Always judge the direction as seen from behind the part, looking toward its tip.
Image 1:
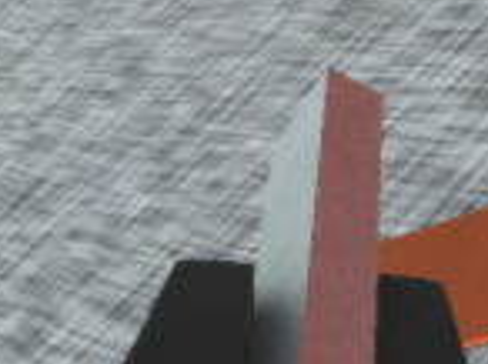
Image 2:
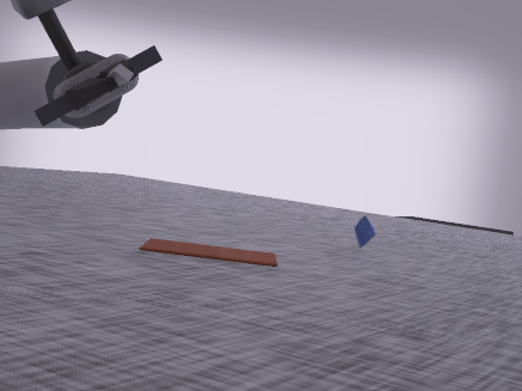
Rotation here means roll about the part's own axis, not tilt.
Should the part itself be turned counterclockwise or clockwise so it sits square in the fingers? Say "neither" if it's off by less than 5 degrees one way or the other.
Counterclockwise
